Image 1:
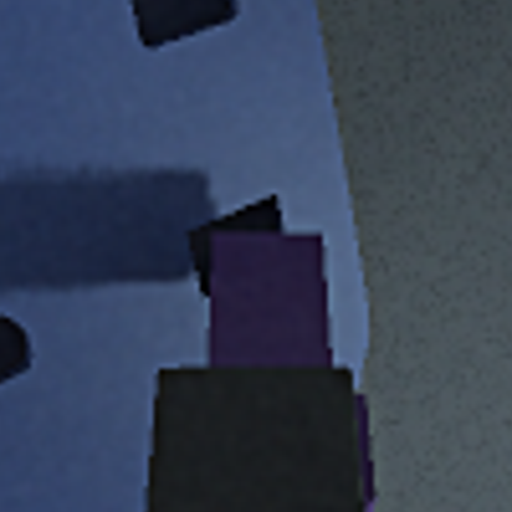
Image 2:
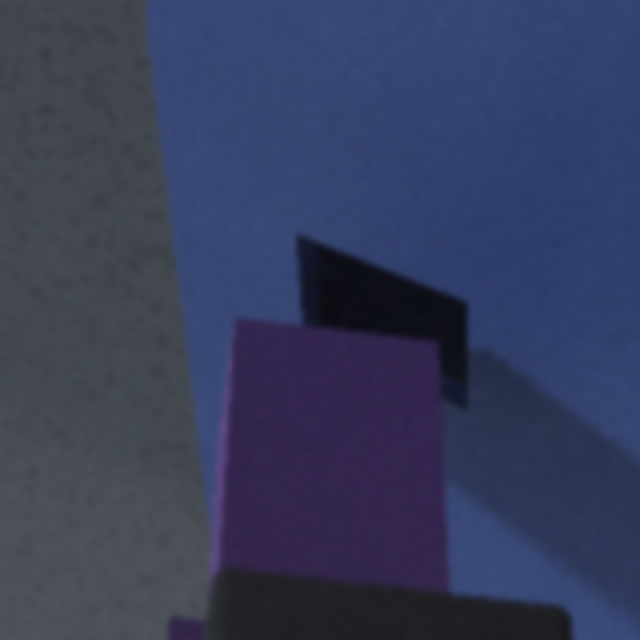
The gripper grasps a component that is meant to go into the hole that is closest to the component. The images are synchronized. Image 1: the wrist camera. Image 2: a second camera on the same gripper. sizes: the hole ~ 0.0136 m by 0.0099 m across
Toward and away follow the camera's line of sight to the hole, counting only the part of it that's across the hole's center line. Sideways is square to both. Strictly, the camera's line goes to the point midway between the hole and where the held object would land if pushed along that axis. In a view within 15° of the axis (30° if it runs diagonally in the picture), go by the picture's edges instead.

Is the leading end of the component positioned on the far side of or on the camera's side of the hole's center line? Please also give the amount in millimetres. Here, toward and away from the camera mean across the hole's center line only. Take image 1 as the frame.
0 mm
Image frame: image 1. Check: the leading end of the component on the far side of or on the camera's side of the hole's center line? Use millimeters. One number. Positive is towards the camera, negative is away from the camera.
0
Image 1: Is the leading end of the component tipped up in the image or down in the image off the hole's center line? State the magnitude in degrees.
Up, 30°
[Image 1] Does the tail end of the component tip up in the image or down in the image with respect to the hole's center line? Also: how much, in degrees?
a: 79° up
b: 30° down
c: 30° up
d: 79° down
b
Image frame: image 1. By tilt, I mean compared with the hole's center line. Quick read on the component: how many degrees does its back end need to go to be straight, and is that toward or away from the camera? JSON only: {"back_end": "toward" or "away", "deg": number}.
{"back_end": "away", "deg": 17}
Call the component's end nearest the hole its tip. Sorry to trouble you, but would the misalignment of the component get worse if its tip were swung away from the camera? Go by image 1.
Yes
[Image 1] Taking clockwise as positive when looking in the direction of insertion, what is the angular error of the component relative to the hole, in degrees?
8°
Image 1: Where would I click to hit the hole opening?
(239, 246)
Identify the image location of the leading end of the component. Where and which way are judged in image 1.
(268, 262)
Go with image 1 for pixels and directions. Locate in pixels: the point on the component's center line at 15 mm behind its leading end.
(268, 337)
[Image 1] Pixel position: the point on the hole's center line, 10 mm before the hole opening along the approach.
(280, 269)
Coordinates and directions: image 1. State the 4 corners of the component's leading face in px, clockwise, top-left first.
(217, 234), (318, 234), (316, 290), (219, 290)
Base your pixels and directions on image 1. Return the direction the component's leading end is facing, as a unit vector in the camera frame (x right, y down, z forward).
[0.00, -0.70, 0.71]
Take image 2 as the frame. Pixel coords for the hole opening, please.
(382, 322)
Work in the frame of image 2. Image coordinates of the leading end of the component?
(326, 385)
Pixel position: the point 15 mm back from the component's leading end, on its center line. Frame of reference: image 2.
(324, 527)
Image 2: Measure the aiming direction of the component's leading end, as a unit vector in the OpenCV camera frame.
[0.00, -0.70, 0.71]
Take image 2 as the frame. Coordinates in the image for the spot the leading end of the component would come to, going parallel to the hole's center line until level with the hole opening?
(383, 322)
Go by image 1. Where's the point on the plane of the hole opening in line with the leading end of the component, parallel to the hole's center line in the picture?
(239, 246)
